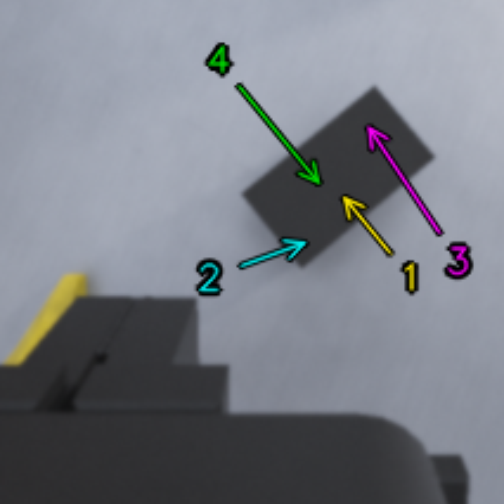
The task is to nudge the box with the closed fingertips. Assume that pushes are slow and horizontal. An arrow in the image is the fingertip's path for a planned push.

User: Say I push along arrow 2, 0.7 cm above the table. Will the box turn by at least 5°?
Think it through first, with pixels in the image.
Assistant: The push goes from [241, 265] to [304, 243].
In the image, it goes mostly right.
The center of mass is at [334, 181]. Projected to the push's height, it's at [331, 184].
The push's line passes below the center of mass.
Pushing right, below the center of mass, turns it counterclockwise.
Answer: Yes.
